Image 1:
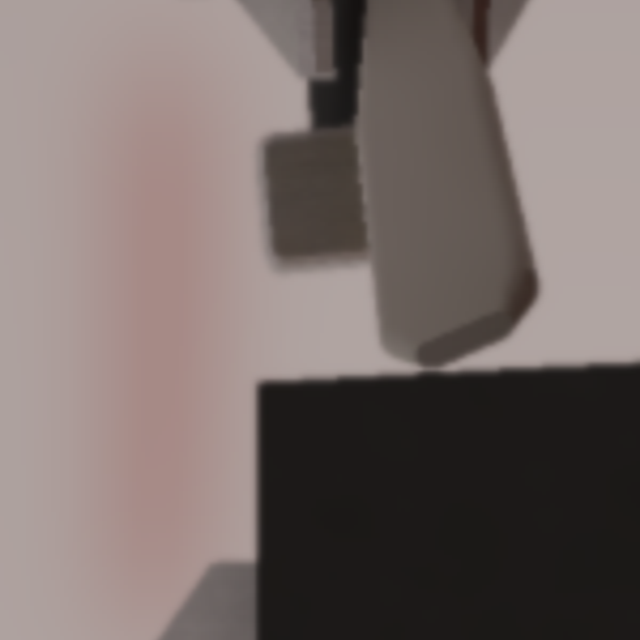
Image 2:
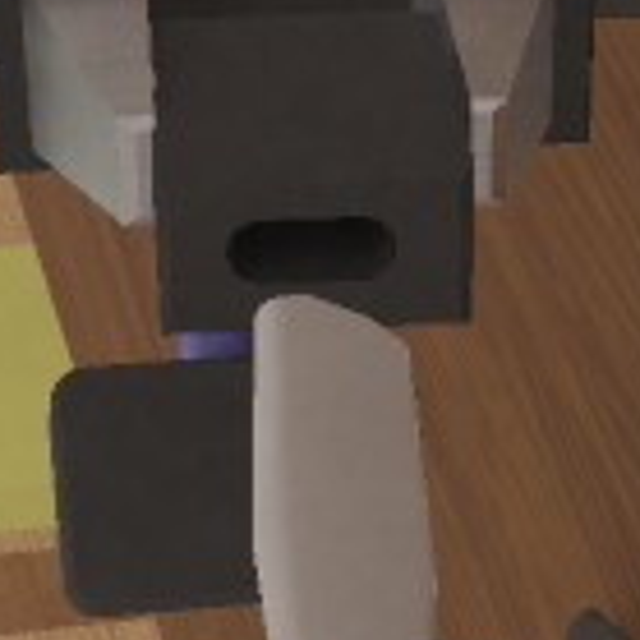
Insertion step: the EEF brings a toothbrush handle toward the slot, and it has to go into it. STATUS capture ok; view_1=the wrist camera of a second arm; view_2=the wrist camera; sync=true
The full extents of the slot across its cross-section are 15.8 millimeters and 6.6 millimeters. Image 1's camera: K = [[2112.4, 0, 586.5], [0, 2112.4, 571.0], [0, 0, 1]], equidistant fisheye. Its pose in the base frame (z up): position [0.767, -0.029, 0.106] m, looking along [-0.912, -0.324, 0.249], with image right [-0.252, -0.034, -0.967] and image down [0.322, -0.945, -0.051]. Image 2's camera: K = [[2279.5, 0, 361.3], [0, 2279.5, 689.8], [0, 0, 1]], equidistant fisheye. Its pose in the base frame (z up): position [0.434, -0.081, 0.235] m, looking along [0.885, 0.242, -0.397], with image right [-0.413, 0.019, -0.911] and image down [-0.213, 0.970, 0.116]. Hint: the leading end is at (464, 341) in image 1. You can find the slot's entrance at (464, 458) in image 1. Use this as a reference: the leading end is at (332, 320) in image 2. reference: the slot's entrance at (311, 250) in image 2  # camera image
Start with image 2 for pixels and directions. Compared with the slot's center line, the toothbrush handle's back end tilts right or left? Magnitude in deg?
Left, 1 degree
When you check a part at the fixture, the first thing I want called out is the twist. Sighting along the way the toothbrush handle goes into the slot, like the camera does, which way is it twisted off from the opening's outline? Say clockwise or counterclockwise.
clockwise
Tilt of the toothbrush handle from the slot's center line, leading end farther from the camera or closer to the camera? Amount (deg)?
Farther, 2 degrees
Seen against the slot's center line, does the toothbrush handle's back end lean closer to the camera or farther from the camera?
Closer
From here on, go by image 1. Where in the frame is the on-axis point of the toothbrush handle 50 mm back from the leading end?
(416, 59)
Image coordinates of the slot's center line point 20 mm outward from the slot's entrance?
(446, 300)
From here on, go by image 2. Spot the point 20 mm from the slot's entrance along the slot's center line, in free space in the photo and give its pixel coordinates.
(321, 354)
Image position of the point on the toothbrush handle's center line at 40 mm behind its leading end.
(346, 570)
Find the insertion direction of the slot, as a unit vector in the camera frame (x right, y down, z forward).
[-0.06, -0.60, 0.79]
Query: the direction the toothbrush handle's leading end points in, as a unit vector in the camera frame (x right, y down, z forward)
[-0.04, -0.58, 0.81]
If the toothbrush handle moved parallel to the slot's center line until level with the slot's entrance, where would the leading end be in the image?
(323, 239)
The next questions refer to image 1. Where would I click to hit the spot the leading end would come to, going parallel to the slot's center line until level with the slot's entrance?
(480, 469)
